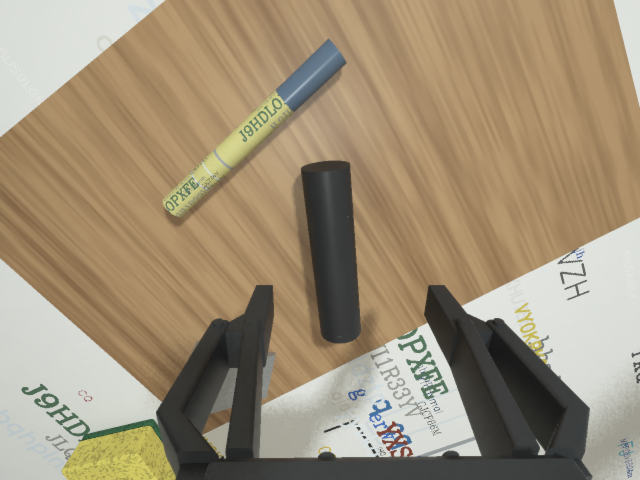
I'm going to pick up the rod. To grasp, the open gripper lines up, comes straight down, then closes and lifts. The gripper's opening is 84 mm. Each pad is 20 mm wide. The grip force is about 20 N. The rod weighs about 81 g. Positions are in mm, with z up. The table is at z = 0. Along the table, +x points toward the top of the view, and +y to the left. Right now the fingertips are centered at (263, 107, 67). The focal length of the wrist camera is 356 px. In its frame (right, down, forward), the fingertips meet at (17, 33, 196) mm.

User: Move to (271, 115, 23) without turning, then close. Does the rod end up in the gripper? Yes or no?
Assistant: No

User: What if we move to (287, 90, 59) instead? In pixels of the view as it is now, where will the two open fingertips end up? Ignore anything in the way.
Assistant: (302, 254) and (456, 254)

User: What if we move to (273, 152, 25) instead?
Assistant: (208, 251) and (338, 252)

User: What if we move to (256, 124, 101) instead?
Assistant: (229, 354) and (408, 354)

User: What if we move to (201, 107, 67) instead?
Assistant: (278, 386) and (414, 385)
